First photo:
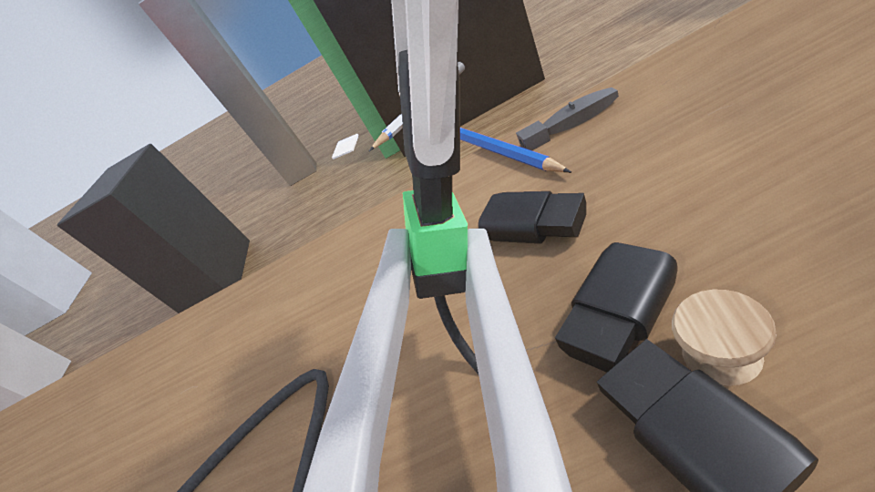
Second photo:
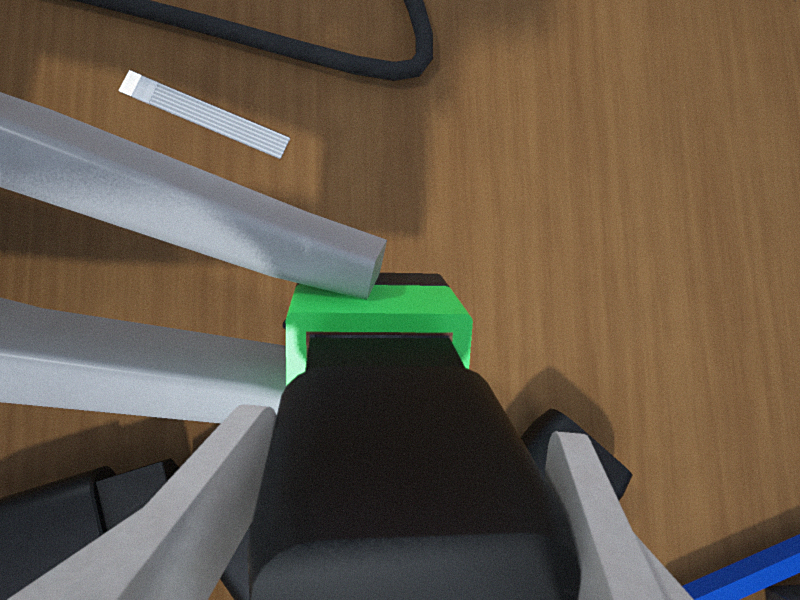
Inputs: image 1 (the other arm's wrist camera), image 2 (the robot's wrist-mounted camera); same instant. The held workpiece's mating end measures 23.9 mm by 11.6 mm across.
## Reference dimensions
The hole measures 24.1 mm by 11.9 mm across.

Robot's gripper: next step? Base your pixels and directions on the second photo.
It's lined up and straight, so push it straight in.
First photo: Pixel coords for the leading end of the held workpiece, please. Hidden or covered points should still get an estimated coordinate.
(432, 206)
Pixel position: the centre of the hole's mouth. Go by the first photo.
(432, 207)
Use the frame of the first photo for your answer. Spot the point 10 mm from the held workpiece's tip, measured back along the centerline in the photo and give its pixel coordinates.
(431, 181)
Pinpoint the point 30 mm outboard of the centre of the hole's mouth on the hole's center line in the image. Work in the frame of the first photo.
(429, 129)
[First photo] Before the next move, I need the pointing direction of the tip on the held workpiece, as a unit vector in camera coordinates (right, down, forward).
[0.03, 0.83, 0.56]
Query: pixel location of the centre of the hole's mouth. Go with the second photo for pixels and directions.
(379, 367)
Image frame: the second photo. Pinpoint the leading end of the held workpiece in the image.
(379, 368)
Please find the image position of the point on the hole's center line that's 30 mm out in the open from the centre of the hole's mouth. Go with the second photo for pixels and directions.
(395, 462)
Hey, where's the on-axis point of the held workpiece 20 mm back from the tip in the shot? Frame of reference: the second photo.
(389, 425)
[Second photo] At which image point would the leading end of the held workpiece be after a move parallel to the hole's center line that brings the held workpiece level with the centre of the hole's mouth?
(379, 367)
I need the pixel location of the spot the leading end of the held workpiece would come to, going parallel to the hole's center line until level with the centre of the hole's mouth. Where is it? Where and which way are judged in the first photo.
(433, 207)
